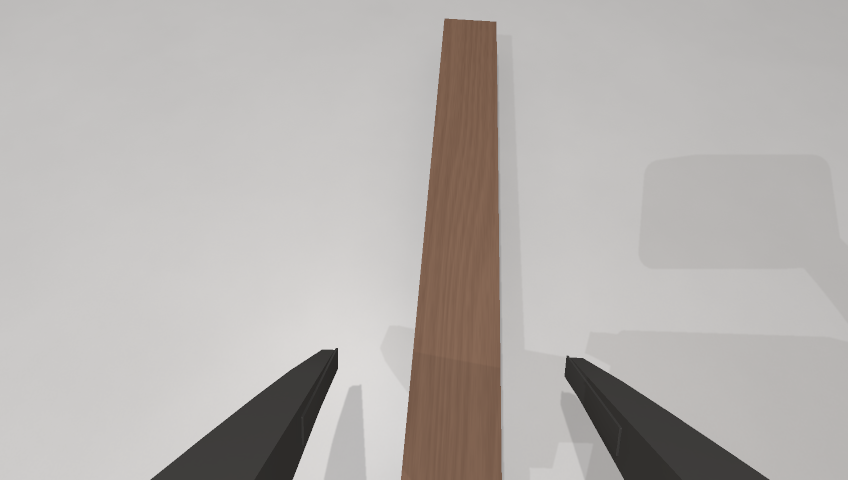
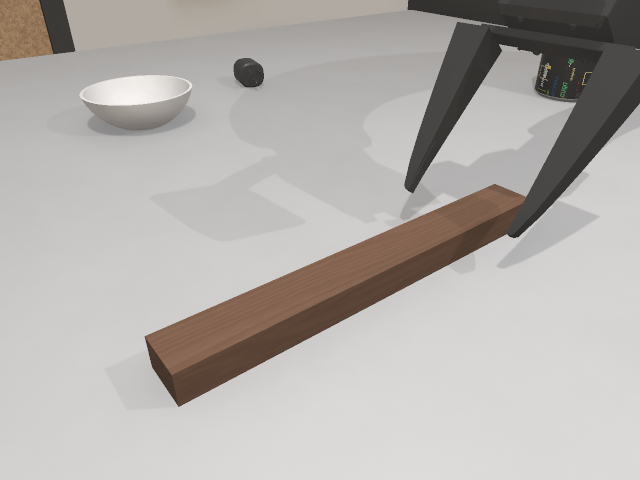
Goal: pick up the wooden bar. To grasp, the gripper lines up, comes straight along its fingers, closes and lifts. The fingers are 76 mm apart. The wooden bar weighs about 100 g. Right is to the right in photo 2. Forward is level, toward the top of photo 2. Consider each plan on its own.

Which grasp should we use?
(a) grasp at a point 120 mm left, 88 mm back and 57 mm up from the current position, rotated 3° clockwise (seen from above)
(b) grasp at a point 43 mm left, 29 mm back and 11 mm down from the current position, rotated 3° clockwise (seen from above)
(b)

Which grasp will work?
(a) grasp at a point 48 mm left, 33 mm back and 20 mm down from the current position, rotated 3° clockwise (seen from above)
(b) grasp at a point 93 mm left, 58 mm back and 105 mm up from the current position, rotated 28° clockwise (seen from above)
(a)

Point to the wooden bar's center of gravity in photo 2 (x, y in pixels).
(374, 268)
